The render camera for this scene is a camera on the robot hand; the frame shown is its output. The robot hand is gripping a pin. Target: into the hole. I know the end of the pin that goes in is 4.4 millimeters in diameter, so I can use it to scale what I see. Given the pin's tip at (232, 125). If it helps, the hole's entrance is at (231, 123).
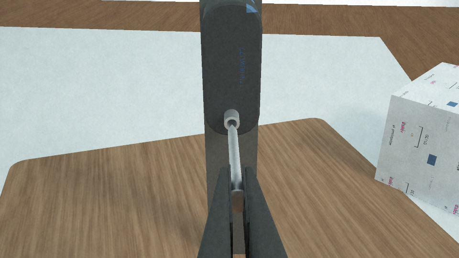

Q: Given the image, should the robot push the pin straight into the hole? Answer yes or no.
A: Yes. It's lined up and straight, so guide it straight in.

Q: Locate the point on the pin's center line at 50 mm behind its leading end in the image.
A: (236, 188)

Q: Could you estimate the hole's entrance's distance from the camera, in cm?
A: 19.4 cm

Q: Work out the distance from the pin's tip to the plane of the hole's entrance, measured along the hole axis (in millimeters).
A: 1.6 mm

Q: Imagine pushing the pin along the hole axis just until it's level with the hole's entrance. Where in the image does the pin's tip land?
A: (231, 123)

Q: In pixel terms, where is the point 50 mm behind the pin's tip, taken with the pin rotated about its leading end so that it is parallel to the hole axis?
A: (235, 188)
